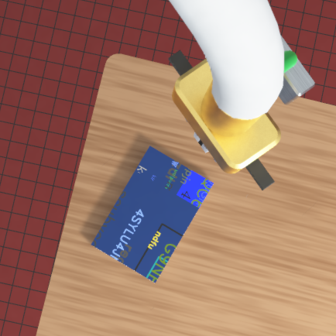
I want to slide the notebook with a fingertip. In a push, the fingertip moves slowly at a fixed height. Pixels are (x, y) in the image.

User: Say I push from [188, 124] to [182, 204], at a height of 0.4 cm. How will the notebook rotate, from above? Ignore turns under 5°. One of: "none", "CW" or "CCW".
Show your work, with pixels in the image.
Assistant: In the image, it goes mostly down.
The center of mass is at [152, 214].
The push's line passes right of the center of mass.
Pushing down, right of the center of mass, turns it clockwise.
Answer: CW
